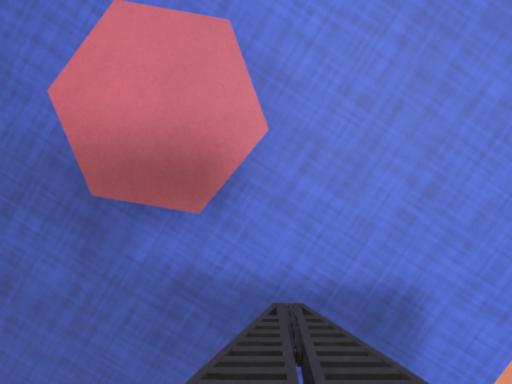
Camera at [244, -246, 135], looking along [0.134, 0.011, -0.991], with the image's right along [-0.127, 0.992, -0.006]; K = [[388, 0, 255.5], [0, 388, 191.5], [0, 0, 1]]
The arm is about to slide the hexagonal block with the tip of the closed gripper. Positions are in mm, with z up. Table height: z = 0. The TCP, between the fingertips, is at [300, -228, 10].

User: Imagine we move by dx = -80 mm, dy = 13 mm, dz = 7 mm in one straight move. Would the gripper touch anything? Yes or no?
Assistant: No

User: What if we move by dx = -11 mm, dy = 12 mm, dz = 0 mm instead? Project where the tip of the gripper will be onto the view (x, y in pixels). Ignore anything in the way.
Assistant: [326, 284]
